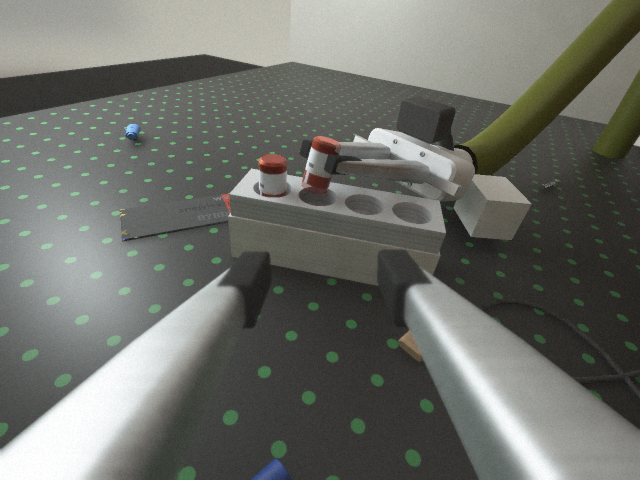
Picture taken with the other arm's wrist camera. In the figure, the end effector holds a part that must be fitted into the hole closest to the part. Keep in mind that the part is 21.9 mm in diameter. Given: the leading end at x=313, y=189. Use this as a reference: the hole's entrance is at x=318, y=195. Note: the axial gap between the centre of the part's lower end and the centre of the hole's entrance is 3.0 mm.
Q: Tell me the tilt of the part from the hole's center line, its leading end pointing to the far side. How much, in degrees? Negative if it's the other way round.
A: -9
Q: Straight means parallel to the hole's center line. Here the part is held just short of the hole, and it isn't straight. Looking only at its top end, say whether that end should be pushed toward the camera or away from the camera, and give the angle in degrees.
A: Toward the camera, 9°
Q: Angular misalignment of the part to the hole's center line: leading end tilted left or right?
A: left
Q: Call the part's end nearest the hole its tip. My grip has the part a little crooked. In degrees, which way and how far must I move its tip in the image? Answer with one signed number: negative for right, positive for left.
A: -11°
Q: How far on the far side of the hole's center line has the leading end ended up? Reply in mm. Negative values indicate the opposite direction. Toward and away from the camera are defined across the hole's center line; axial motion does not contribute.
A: 4
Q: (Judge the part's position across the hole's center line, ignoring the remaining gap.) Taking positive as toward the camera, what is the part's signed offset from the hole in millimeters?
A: -4 mm
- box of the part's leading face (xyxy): [303, 185, 324, 194]
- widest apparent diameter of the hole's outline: 39 px
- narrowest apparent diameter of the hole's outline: 19 px
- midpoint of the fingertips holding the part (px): x=316, y=156
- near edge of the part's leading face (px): x=313, y=193
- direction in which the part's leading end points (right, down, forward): [-0.28, 0.85, 0.46]
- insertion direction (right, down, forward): [-0.09, 0.80, 0.60]
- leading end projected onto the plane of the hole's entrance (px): x=313, y=192
